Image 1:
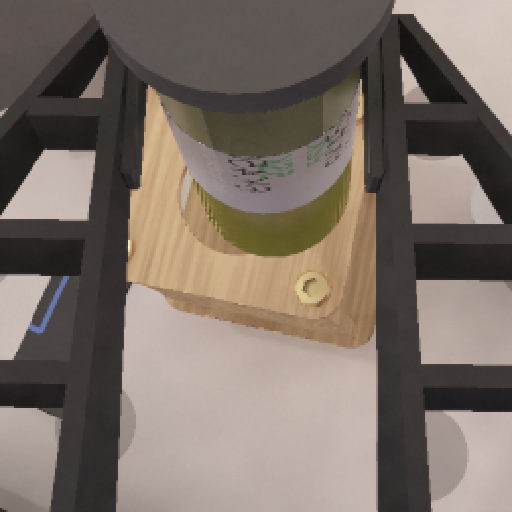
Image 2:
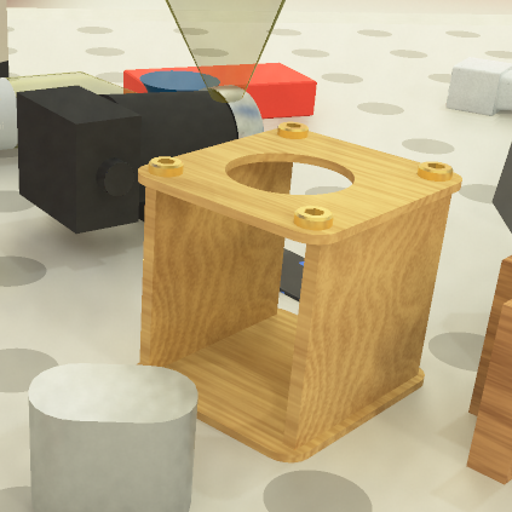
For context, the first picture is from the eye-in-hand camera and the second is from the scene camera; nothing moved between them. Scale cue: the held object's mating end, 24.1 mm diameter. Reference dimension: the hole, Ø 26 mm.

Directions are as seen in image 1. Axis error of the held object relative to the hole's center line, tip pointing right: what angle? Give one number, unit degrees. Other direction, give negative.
-10

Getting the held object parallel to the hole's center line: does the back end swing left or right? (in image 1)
left

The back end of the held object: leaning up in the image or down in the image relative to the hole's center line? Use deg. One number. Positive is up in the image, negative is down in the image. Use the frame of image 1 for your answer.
0

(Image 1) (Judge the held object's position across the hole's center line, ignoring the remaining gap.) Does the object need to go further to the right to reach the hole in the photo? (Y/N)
N

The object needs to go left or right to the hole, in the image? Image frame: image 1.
Left

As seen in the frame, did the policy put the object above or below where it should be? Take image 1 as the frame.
Below

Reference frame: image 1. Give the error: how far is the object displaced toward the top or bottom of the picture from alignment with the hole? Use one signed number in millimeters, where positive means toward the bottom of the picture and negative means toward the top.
+9.3 mm
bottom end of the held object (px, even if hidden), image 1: [279, 215]
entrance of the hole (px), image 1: [240, 190]
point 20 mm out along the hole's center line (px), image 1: [213, 162]
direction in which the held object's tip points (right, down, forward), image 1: [0.02, 0.38, 0.93]
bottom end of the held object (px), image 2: [227, 96]
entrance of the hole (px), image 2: [289, 172]
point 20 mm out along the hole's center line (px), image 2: [300, 71]
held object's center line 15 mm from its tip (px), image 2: [226, 16]
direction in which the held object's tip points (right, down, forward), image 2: [0.05, 0.79, 0.62]
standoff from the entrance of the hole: 16.0 mm
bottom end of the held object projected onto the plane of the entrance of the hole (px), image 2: [221, 178]
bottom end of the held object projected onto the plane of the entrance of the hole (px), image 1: [296, 234]
